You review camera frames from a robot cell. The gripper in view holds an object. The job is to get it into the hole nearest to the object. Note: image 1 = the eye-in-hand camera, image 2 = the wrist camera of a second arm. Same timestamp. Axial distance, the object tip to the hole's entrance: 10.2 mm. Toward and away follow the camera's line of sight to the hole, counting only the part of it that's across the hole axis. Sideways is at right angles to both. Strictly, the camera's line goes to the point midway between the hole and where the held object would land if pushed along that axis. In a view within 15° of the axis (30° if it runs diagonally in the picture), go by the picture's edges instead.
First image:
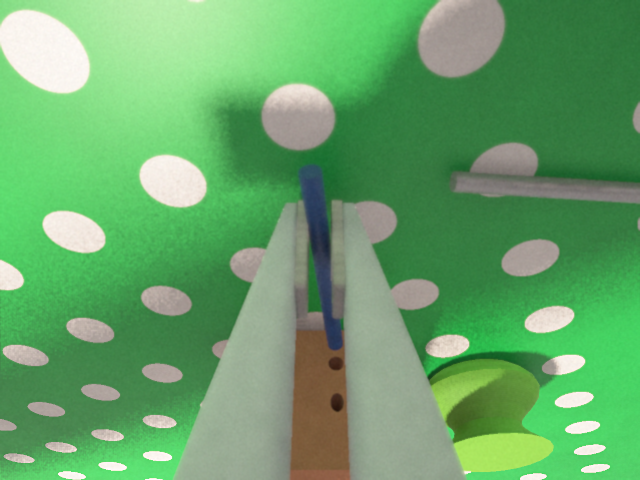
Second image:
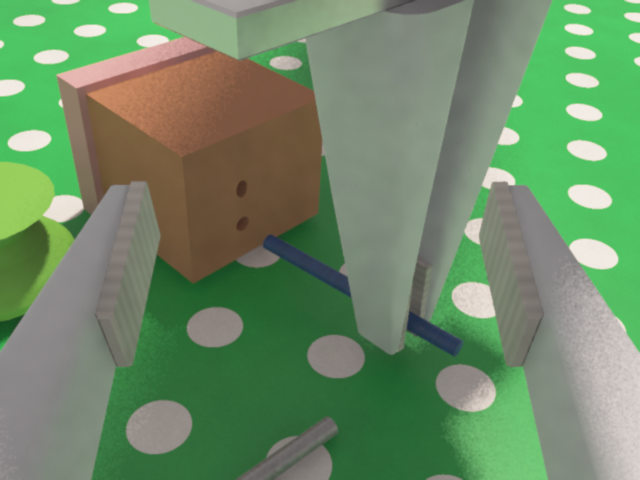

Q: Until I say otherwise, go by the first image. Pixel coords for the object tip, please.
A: (335, 343)

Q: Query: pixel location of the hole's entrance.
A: (336, 363)

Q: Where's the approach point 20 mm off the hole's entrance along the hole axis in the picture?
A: (338, 325)

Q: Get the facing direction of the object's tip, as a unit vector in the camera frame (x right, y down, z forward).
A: [0.10, 0.70, 0.71]

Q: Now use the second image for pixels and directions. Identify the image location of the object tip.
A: (268, 241)

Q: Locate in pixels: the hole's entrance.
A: (242, 223)

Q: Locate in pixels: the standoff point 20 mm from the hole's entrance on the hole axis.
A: (291, 257)

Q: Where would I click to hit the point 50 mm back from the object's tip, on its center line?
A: (422, 328)

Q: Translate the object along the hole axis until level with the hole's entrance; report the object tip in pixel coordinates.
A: (243, 224)

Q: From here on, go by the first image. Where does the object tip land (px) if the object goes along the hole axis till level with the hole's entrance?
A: (334, 361)

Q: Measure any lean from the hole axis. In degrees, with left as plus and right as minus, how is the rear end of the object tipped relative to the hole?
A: +6°

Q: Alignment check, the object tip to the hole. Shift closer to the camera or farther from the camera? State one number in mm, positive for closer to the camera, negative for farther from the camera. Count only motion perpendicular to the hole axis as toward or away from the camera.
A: +1

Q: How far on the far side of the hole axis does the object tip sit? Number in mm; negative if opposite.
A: +1

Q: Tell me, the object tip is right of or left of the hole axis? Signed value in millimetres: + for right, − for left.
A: 0
